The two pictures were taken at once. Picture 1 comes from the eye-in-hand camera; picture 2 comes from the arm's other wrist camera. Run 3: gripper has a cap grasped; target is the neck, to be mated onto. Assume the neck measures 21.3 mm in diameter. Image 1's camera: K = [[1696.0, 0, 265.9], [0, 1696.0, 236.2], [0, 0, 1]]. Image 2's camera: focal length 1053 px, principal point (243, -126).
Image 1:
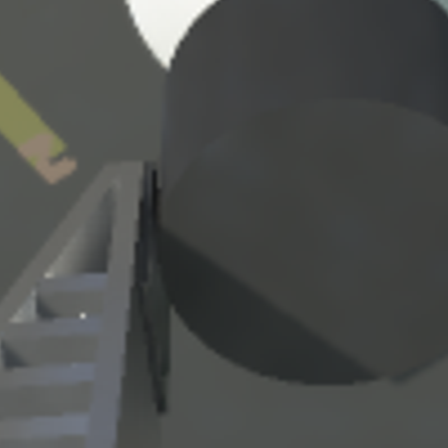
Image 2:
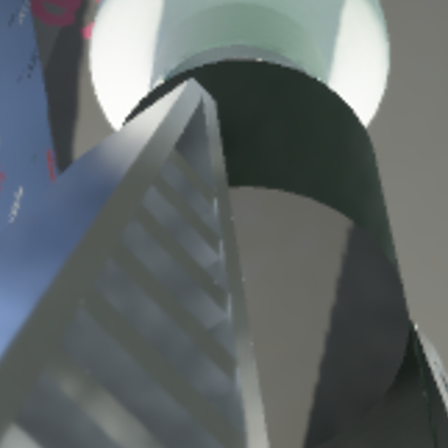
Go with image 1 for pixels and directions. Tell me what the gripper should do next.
It's lined up and straight, so slide it straight on.

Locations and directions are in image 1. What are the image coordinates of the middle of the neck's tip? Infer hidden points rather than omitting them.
(320, 44)

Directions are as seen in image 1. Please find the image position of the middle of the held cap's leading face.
(321, 103)

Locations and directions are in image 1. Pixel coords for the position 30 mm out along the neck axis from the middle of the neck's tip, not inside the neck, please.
(339, 234)

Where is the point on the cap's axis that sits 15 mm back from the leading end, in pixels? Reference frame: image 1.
(330, 201)

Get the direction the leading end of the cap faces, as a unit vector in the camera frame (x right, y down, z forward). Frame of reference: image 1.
[-0.03, -0.59, 0.80]

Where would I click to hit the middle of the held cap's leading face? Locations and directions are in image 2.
(242, 179)

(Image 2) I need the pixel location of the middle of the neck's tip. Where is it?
(238, 126)

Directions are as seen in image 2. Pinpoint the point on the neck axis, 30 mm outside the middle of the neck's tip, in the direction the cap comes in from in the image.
(235, 316)

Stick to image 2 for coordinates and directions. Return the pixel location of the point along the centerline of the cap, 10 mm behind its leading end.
(242, 240)

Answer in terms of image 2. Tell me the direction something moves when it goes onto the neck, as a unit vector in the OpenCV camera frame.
[0.00, -0.31, 0.95]

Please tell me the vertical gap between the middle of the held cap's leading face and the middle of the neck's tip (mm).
9.8

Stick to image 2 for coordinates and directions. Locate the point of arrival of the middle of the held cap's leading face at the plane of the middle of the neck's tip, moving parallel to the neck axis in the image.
(243, 128)

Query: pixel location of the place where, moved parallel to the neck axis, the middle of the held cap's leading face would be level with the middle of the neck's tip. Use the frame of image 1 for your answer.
(315, 47)
